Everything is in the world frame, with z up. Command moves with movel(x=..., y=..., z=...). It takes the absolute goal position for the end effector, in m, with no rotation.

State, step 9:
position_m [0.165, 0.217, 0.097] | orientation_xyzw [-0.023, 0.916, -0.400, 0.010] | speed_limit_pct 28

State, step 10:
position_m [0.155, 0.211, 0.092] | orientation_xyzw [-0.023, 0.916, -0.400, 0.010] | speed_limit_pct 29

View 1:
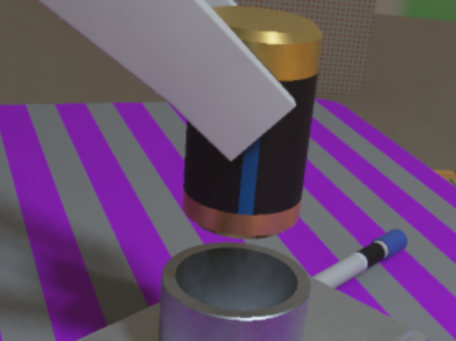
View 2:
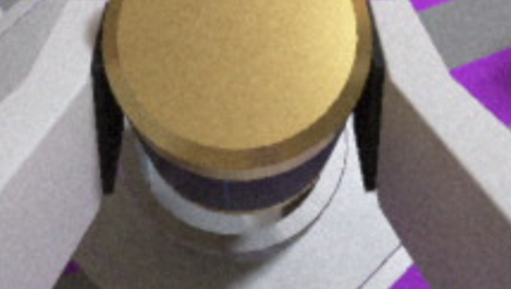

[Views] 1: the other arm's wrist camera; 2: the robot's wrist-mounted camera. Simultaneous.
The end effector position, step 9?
[0.165, 0.217, 0.097]
